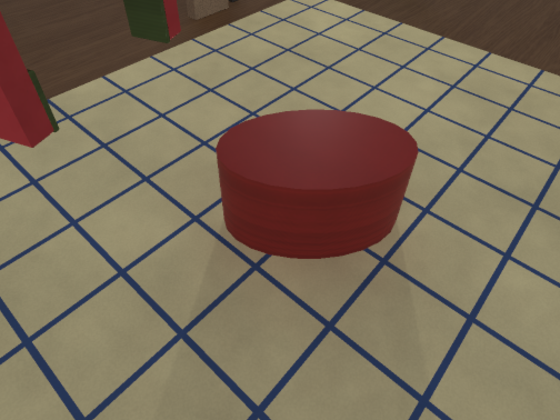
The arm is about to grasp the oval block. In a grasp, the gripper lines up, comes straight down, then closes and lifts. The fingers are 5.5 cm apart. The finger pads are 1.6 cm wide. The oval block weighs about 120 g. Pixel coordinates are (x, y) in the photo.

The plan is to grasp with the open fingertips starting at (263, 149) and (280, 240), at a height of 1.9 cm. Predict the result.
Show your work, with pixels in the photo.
Way in: clear.
The fingers overlap it by 2.4 cm from their tips.
Width at the pads: 4.7 cm
Once gripped, the pads press on it about 10° from head-on.
Weight: about 120 g
Center of mass: (314, 182), 1.9 cm horizontally from the middle of where it's gripped
The pads can hold that.
Answer: It's held firmly, and lifts cleanly.
